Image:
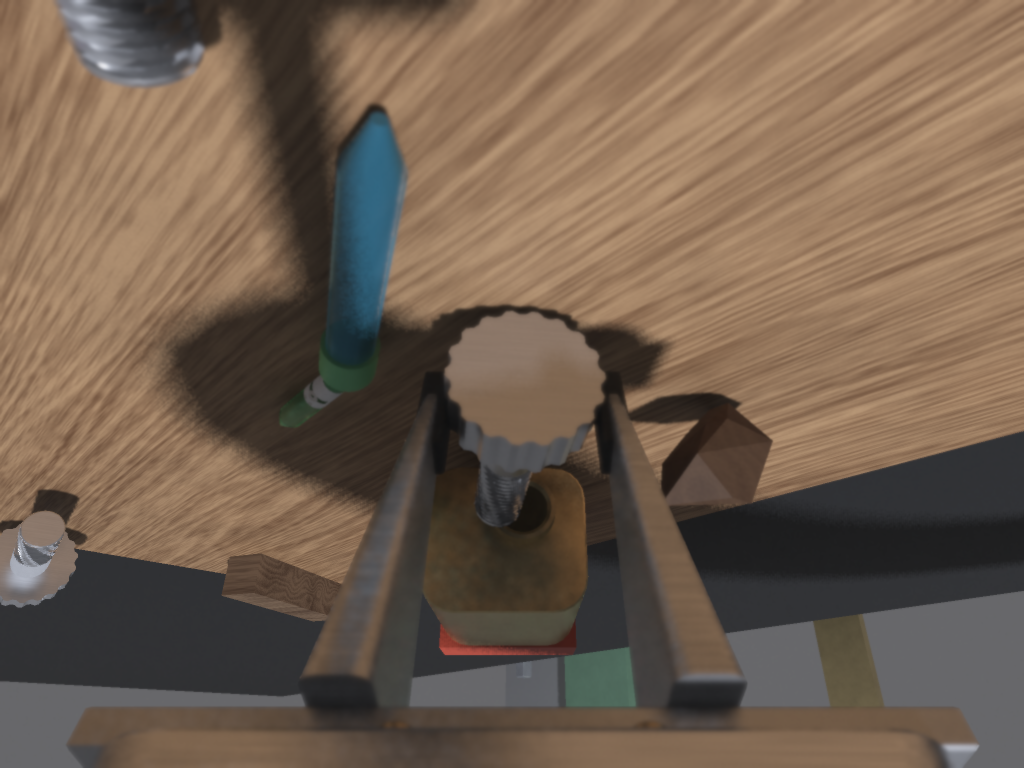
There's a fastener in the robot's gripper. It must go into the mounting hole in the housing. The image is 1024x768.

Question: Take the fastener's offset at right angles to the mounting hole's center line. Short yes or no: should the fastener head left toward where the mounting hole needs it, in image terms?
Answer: No
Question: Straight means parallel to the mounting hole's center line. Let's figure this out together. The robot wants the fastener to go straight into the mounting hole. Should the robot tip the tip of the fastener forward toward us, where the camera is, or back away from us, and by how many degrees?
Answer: Back away from us, 3 degrees.
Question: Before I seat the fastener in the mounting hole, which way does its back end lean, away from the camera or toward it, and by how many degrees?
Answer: Away from the camera, by 3 degrees.
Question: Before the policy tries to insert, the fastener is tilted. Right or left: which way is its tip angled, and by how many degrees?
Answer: Left, 7 degrees
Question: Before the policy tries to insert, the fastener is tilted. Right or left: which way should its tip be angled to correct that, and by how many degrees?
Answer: Right, 7 degrees
